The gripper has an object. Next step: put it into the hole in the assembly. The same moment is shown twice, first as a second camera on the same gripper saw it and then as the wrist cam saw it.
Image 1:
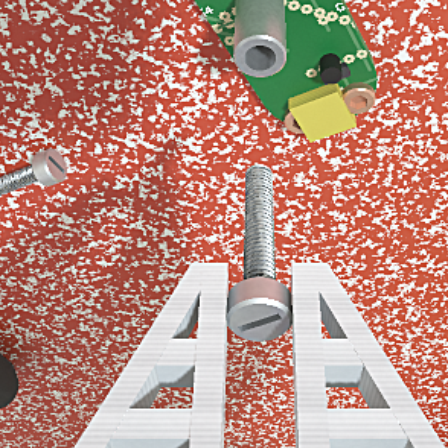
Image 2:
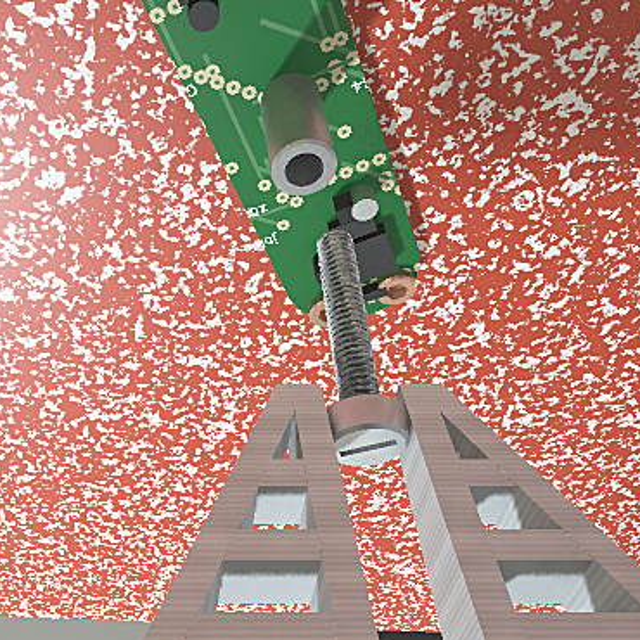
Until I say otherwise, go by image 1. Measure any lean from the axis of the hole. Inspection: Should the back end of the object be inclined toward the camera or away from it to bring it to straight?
The back end should be inclined 7° away from the camera.
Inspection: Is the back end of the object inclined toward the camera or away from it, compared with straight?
The back end is inclined 7° toward the camera.
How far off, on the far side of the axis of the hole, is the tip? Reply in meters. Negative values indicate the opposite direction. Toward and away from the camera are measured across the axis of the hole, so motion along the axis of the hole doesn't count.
0.0048
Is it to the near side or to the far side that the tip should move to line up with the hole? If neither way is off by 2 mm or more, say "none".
Near side
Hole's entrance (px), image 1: (260, 58)
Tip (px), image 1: (259, 174)
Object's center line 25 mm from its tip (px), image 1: (259, 315)
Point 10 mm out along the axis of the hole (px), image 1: (260, 99)
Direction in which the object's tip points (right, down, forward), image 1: [0.00, -0.60, 0.80]
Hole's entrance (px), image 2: (304, 170)
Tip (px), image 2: (334, 242)
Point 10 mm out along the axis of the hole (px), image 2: (314, 217)
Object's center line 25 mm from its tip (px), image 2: (366, 438)
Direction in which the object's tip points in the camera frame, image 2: [0.00, -0.84, 0.54]
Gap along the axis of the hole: 0.0207 m
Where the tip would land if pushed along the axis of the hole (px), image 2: (311, 136)
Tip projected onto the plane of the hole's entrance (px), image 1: (259, 81)
